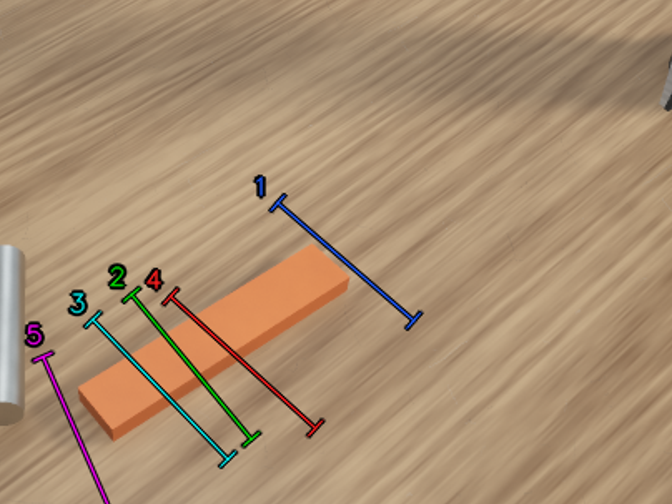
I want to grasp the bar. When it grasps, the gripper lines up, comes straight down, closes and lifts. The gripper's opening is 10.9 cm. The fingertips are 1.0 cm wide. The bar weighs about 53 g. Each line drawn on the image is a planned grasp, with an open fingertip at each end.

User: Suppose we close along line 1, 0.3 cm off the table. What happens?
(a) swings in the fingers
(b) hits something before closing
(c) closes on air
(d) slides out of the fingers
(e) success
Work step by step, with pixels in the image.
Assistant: Open fingertips: [277, 203] and [413, 320]
Way in: clear.
Between the pads: nothing. They close 0.7 cm to the side of it.
Answer: c
